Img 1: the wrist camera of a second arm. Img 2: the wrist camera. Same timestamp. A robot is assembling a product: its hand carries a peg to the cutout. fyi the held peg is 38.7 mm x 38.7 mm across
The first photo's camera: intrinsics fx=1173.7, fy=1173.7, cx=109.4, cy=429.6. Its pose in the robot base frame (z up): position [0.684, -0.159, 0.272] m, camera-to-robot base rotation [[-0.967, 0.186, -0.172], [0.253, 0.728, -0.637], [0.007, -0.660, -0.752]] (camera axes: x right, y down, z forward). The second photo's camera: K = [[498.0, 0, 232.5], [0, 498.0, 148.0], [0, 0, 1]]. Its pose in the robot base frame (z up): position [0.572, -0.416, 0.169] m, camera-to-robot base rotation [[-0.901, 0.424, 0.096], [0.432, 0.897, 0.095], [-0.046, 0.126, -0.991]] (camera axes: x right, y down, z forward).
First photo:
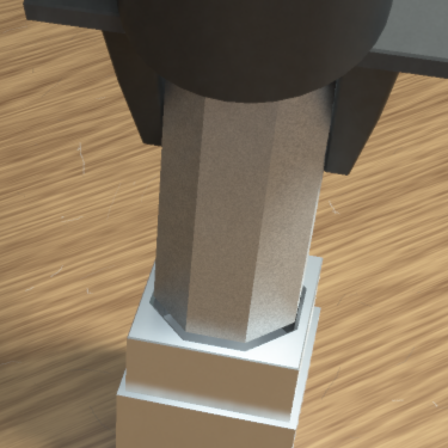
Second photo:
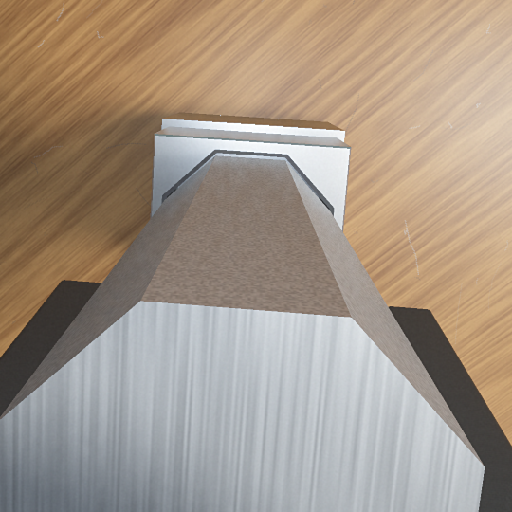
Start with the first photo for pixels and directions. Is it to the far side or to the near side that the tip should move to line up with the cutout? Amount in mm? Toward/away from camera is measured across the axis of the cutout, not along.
0 mm

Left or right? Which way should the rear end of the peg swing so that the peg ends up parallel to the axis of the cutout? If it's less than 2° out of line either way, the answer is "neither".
neither

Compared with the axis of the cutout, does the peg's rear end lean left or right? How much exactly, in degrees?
0°

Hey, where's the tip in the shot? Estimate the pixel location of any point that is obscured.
(229, 289)

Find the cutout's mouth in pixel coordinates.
(228, 295)

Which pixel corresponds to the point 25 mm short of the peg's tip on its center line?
(237, 217)

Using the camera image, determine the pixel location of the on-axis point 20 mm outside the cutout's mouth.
(234, 238)

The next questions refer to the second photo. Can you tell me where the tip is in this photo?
(245, 239)

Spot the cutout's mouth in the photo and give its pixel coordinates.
(245, 236)

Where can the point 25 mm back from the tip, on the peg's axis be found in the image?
(242, 281)

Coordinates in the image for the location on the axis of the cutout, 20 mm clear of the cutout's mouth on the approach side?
(243, 266)

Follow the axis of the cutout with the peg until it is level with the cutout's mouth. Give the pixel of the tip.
(245, 236)

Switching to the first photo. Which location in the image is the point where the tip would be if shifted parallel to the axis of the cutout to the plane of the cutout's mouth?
(228, 295)

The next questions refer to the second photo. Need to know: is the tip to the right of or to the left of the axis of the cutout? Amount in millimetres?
0 mm
